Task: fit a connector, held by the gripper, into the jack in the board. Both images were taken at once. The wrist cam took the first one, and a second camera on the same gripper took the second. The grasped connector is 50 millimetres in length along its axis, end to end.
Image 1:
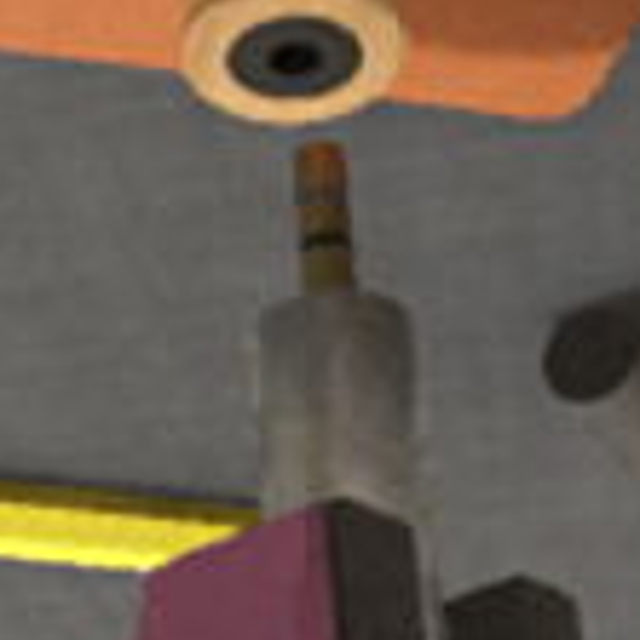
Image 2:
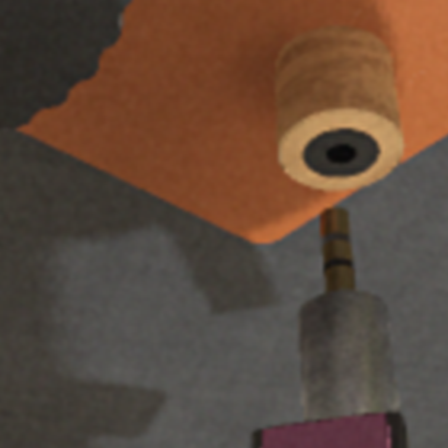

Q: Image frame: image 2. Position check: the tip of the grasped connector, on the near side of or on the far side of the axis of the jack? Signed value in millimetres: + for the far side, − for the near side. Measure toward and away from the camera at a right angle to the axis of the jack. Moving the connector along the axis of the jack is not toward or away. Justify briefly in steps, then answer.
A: Image 2: tip at (333, 211), jack at (341, 153)
Image 1: tip at (318, 149), jack at (294, 59)
Let g be the gap along the axis, d the offset away from image 2's camera, and s the offset to the right in image 2
s ≈ -1.5 mm
In image 2 it looks 6.8 mm out along the axis: 0.77 g + 0.64 d + 0.01 s = 6.8
In image 1 it looks 6.2 mm out along the axis: 0.78 g - 0.54 d + 0.33 s = 6.2
Solving: g = 8.7 mm, d = 0.2 mm
Final answer: +0.2
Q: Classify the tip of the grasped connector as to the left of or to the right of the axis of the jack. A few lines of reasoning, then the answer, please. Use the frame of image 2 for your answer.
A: Tip at (333, 211), jack at (341, 153)
Gap along the axis ≈ 8.7 mm
Pushed straight in, it lands at (329, 155)
Its miss has a component of 12.5 px left
Scale that way ≈ 8.09 px/mm
Offset = 12.5 / 8.09 = 1.5 mm
Final answer: left
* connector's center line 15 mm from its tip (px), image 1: (333, 344)
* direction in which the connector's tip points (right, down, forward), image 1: [-0.10, -0.88, 0.46]
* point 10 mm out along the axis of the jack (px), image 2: (347, 218)
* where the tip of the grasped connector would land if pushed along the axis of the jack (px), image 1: (311, 49)
